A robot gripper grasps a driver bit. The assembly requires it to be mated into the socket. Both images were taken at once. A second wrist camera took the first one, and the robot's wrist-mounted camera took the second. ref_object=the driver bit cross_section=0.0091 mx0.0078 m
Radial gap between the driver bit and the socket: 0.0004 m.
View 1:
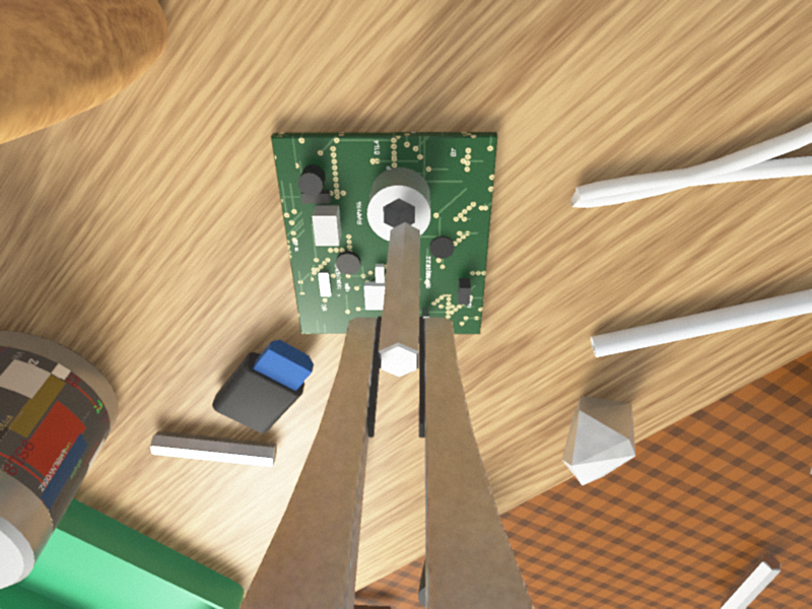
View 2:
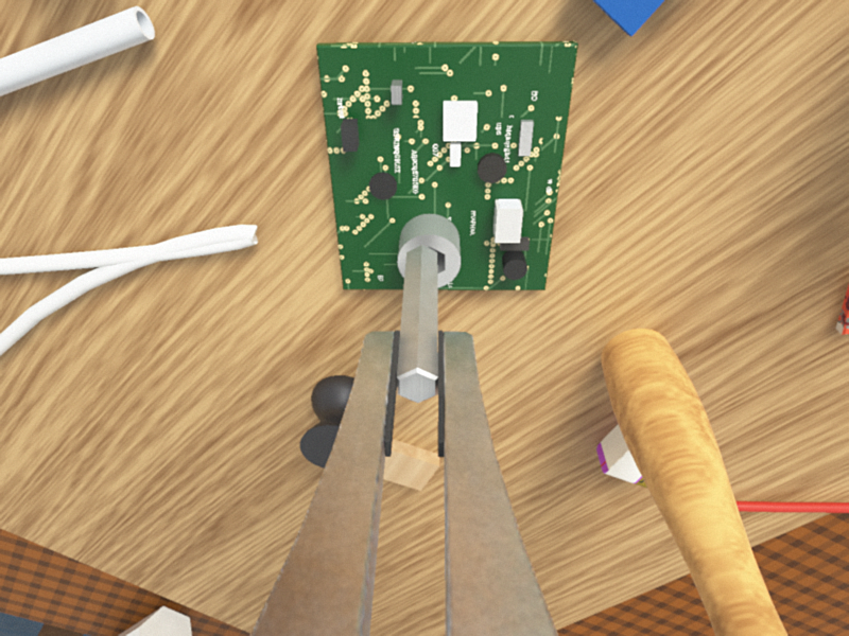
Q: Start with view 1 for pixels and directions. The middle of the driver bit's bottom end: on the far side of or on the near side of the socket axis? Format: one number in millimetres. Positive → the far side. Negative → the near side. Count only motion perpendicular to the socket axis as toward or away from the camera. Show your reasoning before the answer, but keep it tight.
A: View 1: leading end at (405, 236), socket at (399, 214)
View 2: leading end at (422, 259), socket at (429, 262)
Let g be the gap along the axis, d the offset away from view 1's camera, and s the offset to the right in view 1
s ≈ 1.9 mm
In view 1 it looks 5.5 mm out along the axis: 0.46 g + 0.89 d - 0.01 s = 5.5
In view 2 it looks -0.8 mm out along the axis: 0.52 g - 0.86 d - 0.03 s = -0.8
Solving: g = 4.8 mm, d = 3.7 mm
Final answer: +3.7

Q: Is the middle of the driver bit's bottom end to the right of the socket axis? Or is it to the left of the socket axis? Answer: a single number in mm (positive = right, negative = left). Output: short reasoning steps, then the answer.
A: Leading end at (405, 236), socket at (399, 214)
Gap along the axis ≈ 4.7 mm
Pushed straight in, it lands at (405, 227)
Its miss has a component of 7.2 px right
Scale that way ≈ 3.71 px/mm
Offset = 7.2 / 3.71 = 1.9 mm
Final answer: +1.9
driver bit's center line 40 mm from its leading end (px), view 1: (400, 333)
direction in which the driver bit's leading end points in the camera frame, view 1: [0.03, -0.60, 0.80]
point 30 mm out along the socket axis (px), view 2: (427, 331)
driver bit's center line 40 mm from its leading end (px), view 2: (418, 359)
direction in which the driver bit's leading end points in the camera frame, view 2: [0.01, -0.59, 0.81]
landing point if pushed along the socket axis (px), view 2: (422, 249)
